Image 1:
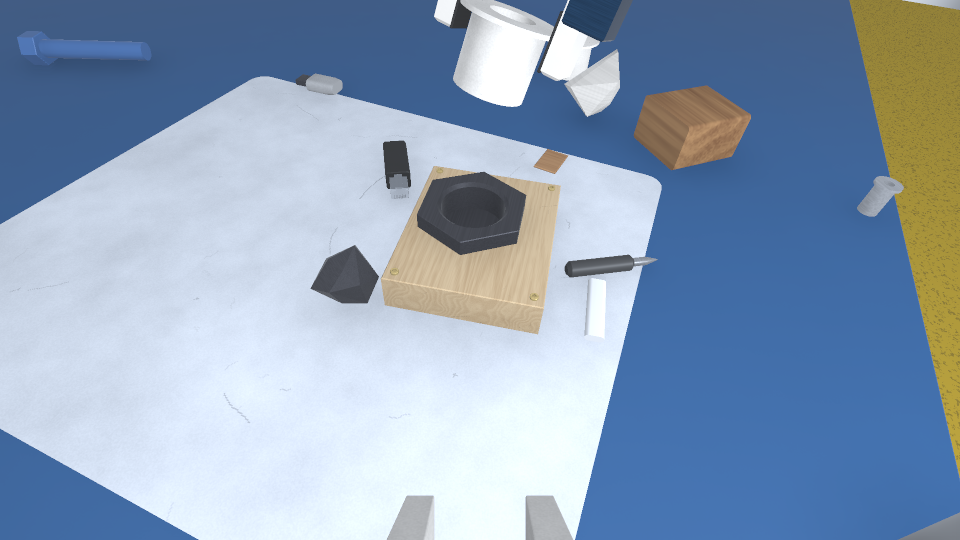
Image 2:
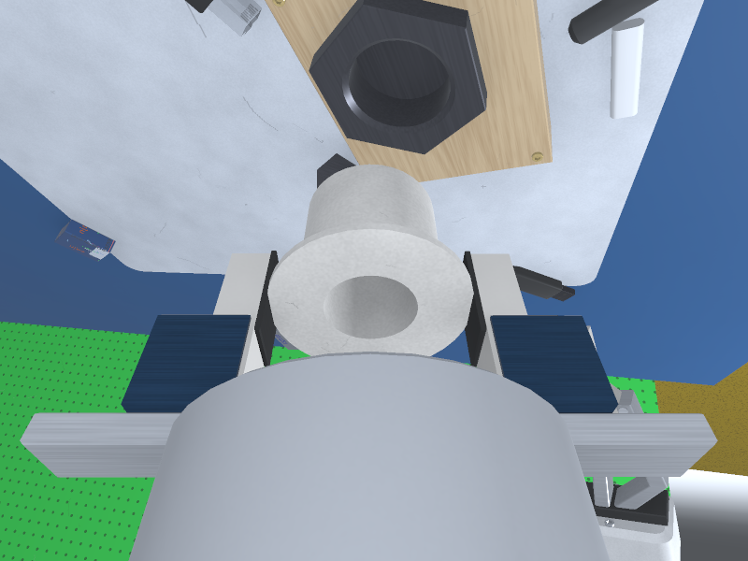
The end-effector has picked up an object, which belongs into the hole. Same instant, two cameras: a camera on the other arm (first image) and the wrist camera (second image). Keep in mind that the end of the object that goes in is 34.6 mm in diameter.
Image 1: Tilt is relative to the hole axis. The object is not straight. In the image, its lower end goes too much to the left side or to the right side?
left

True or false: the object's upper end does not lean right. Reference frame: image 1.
false

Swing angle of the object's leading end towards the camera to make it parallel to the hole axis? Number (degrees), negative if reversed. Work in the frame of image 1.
-9.4

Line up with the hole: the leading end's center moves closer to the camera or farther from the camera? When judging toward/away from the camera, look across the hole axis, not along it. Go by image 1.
Closer

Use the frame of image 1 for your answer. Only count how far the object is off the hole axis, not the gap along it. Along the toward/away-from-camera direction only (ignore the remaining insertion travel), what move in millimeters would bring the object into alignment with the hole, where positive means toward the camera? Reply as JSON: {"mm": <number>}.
{"mm": 7.4}
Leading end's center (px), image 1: x=488, y=89
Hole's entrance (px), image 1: x=473, y=203
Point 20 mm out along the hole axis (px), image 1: x=474, y=174
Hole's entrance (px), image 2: x=398, y=91
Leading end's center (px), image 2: x=370, y=219
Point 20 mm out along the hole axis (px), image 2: x=390, y=131
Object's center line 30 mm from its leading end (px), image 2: x=370, y=298
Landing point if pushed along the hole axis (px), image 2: x=398, y=70
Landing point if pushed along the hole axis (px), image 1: x=481, y=196

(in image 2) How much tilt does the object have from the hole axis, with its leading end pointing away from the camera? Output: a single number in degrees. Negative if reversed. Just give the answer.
+16.9

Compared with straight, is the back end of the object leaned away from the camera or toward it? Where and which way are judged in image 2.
Toward the camera

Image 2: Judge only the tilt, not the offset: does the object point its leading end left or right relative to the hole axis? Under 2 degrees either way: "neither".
Left

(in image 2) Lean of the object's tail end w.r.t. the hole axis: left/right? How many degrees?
Right, 6.5 degrees
